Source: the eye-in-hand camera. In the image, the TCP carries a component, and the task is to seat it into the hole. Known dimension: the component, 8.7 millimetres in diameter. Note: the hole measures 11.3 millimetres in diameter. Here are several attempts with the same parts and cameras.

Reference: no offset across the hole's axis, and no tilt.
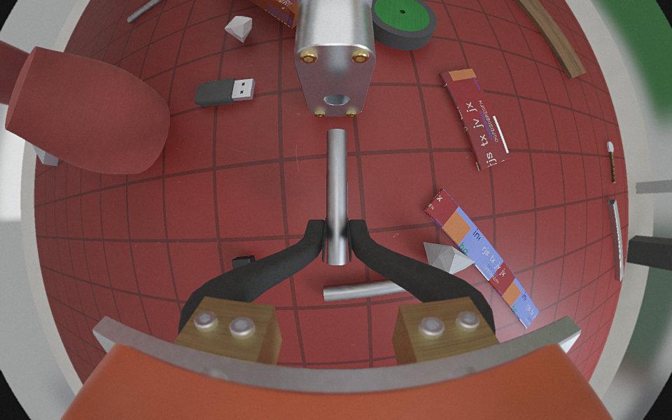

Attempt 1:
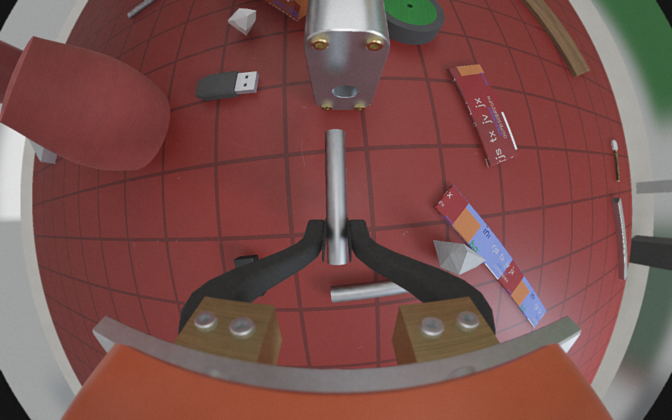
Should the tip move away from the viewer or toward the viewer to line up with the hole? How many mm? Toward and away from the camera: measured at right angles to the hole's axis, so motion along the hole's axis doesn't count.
Toward, 6 mm
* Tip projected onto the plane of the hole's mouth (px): (334, 97)

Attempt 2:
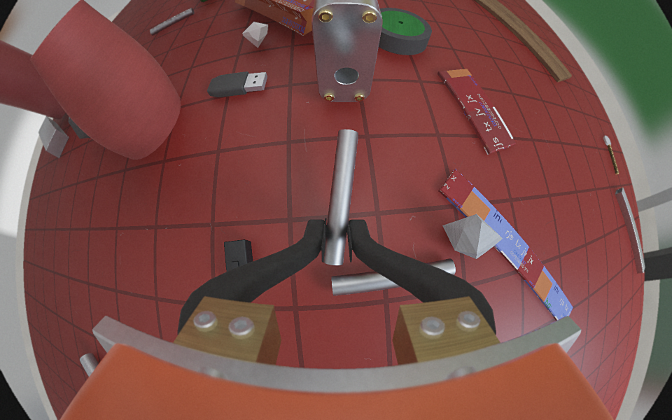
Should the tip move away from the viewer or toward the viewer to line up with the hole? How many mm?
Toward, 5 mm
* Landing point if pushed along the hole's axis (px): (346, 82)

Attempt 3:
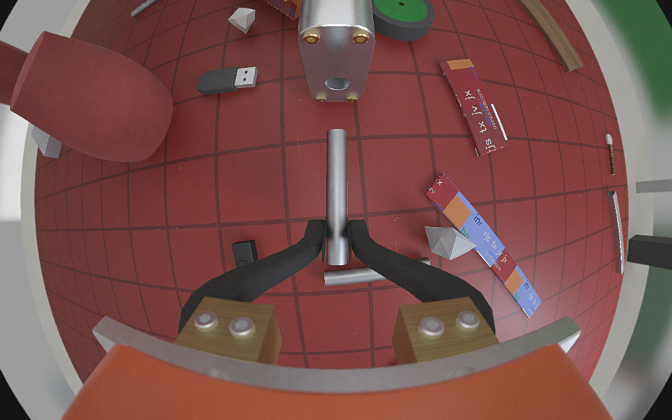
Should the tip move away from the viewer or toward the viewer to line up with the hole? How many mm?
0 mm
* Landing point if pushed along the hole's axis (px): (336, 83)

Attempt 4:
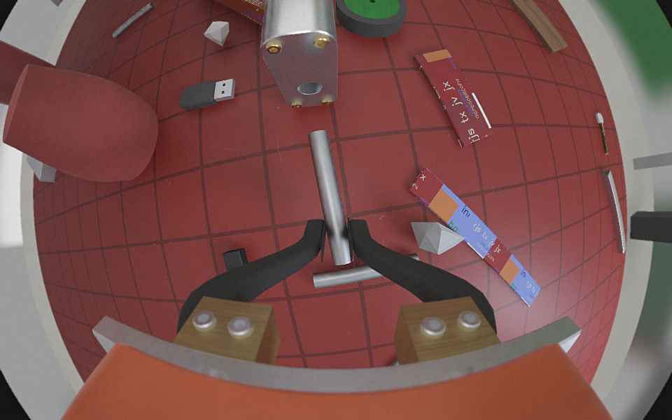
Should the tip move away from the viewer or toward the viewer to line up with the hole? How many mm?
Away, 2 mm
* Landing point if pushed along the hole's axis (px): (314, 86)

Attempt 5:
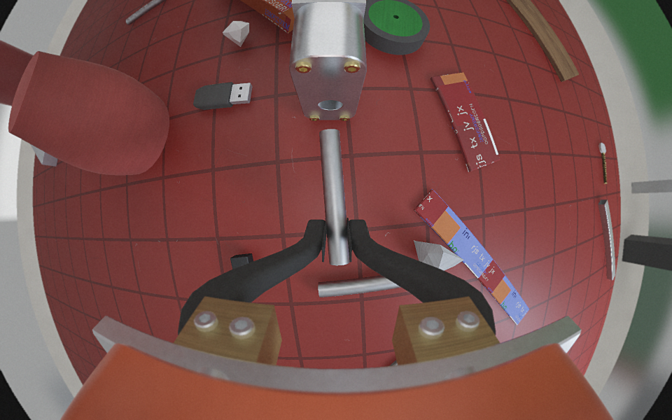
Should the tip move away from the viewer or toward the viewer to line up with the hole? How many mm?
Away, 6 mm
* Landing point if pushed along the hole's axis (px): (329, 100)

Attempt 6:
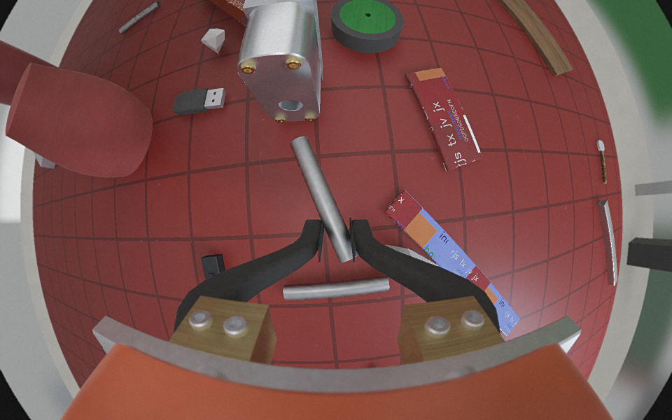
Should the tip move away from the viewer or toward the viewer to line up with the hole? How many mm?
0 mm
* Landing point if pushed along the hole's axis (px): (300, 106)

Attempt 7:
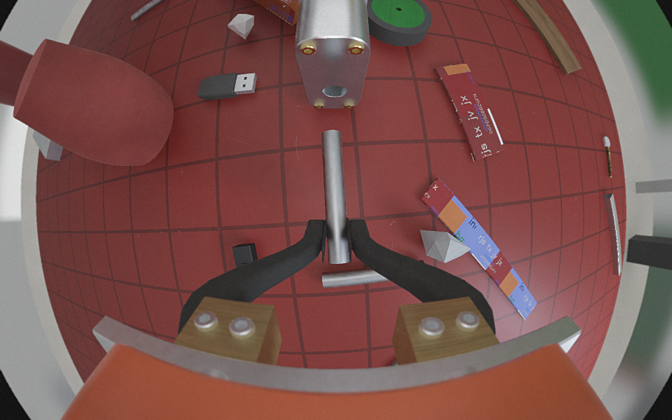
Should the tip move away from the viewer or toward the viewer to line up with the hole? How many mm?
0 mm
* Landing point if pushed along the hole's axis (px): (331, 91)
